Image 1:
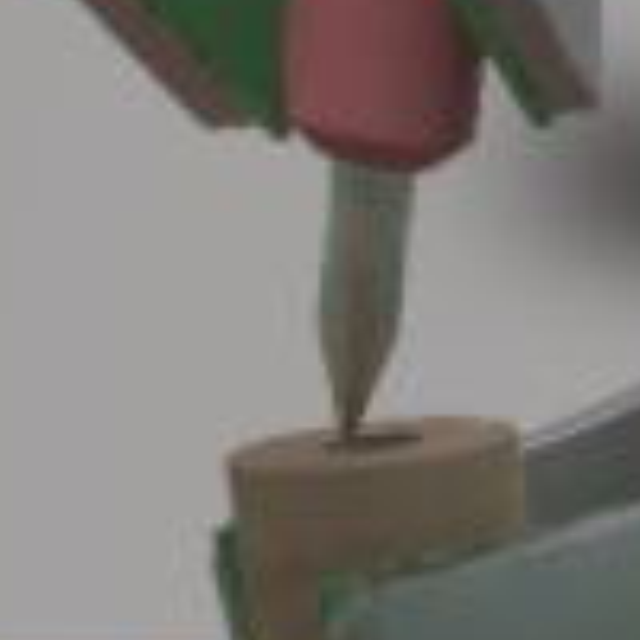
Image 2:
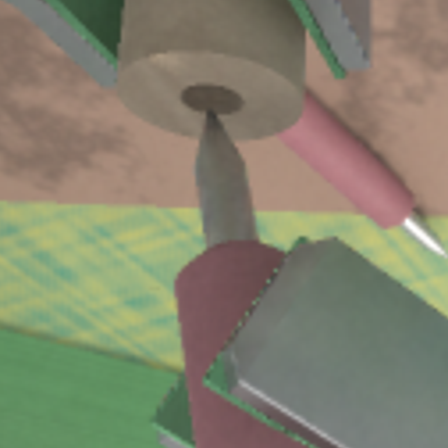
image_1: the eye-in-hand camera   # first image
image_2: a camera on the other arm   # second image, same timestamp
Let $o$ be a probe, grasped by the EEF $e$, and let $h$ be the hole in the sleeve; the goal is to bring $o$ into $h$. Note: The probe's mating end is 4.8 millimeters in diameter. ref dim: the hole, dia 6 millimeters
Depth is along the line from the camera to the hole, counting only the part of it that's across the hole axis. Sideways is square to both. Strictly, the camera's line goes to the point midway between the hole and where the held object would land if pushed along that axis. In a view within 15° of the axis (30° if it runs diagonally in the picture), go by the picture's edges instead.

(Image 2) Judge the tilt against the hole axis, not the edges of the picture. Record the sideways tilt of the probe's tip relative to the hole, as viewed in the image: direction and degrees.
Left, 9.6°

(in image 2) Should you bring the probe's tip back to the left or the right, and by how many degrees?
The right, 9.6°

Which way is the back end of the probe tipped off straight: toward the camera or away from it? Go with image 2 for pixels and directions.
The back end is tipped toward the camera.

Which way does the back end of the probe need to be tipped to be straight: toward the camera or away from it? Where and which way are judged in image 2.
The back end needs to be tipped away from the camera.

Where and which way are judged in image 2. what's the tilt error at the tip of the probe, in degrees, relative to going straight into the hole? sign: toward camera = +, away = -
-13.6°

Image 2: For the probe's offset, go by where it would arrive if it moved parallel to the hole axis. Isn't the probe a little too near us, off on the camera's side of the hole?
No

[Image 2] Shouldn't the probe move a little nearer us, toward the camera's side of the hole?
Yes
